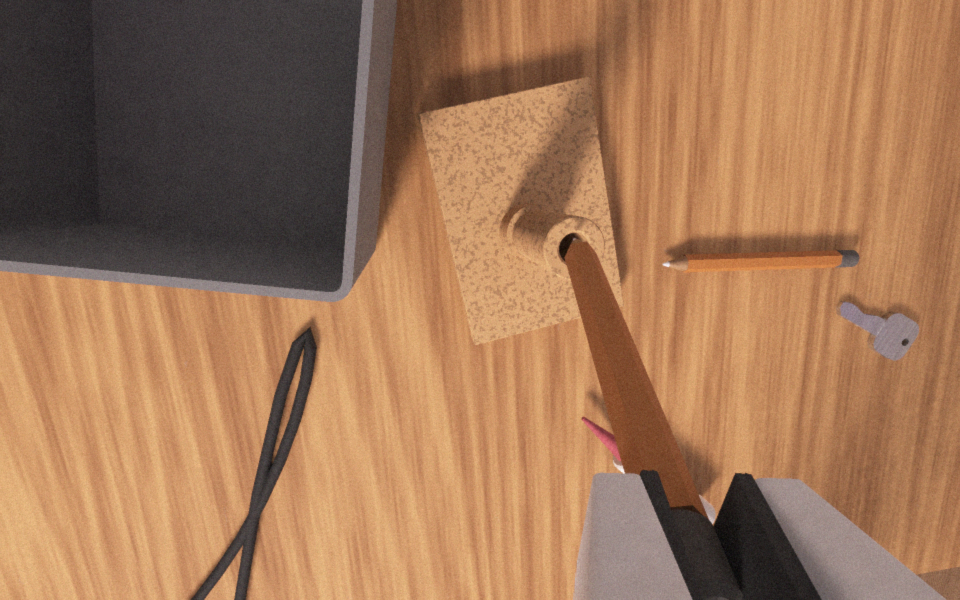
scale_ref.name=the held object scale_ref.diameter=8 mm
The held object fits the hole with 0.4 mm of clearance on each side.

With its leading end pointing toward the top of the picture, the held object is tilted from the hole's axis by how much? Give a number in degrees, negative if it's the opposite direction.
20
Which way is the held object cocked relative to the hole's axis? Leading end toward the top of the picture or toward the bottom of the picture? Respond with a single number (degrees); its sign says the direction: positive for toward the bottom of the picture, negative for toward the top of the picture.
-20
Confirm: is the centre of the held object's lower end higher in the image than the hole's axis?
yes
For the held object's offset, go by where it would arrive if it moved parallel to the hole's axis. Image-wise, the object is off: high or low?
High
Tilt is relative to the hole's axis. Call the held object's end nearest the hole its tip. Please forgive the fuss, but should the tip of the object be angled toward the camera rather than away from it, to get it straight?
Yes
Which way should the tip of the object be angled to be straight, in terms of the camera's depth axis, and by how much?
Toward the camera, 4°
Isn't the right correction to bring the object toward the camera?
No
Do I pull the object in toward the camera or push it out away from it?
Push it out away from the camera, 1.6 mm.
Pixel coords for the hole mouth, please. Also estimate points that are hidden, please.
(574, 248)
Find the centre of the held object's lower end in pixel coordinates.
(574, 239)
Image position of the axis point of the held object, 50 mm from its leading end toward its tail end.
(612, 347)
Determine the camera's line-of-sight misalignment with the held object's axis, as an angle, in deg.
25°
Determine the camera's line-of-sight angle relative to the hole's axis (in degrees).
21°
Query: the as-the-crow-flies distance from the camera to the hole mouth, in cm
13.5 cm
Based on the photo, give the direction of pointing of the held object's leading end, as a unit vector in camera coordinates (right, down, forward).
[0.04, -0.51, 0.86]
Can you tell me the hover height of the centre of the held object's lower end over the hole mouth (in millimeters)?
1.9 mm
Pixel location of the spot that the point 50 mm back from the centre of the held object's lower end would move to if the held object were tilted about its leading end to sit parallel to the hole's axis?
(671, 269)
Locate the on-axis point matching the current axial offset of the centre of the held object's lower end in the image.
(577, 249)
